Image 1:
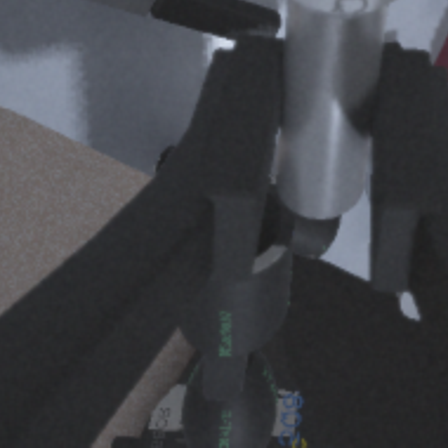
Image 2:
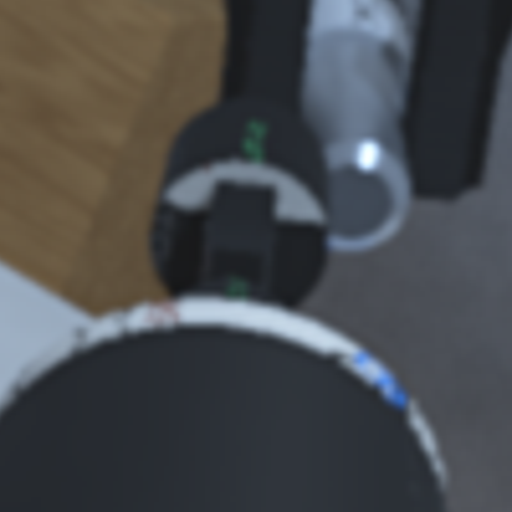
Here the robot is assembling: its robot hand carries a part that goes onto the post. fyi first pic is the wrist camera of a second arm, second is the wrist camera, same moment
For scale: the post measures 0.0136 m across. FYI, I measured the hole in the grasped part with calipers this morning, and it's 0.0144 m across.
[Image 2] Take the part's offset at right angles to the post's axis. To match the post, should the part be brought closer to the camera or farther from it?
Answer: Farther

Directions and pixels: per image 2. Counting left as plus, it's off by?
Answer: 12.0 mm
